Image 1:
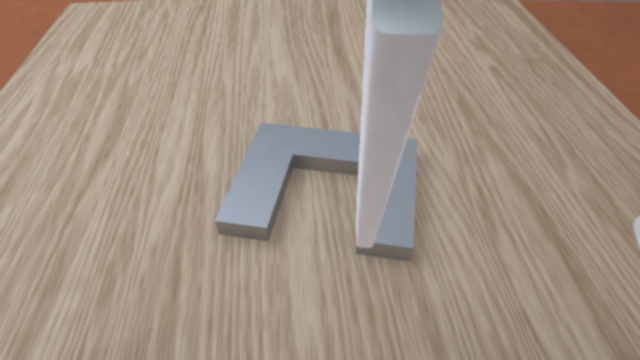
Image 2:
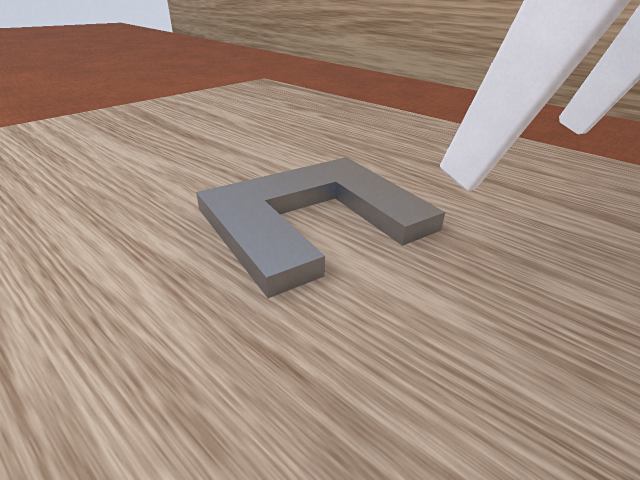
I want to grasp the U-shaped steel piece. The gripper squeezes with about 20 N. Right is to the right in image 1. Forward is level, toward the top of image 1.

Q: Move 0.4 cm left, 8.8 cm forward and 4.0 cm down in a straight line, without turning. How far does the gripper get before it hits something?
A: About 7.9 cm
